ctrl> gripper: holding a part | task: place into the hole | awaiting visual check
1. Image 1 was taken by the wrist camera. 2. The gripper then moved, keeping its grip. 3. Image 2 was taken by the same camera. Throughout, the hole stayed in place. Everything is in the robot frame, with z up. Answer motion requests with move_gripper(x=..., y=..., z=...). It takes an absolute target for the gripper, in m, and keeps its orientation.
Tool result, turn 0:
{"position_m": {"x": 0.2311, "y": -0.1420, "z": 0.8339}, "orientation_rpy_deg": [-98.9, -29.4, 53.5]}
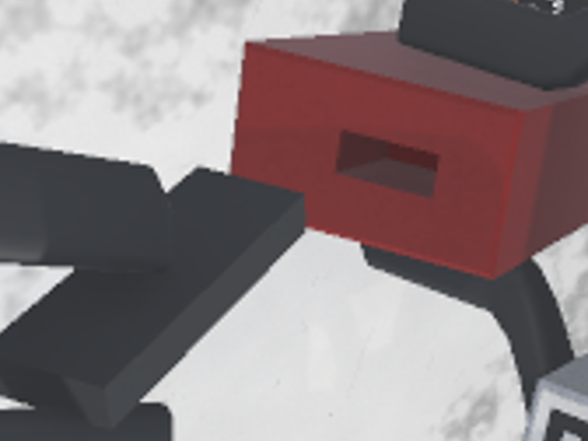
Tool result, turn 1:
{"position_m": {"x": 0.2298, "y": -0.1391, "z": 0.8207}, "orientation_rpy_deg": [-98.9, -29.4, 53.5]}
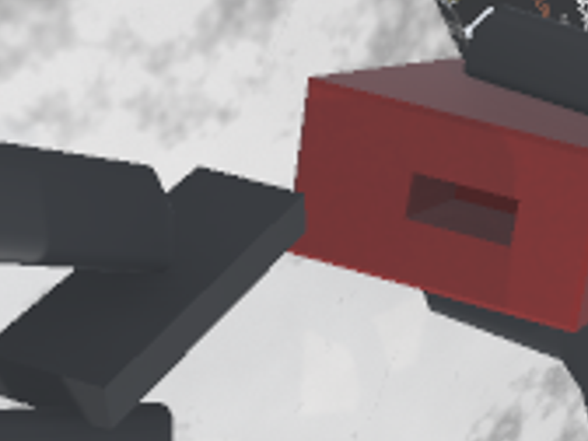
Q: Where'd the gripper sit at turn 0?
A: {"x": 0.2311, "y": -0.1420, "z": 0.8339}
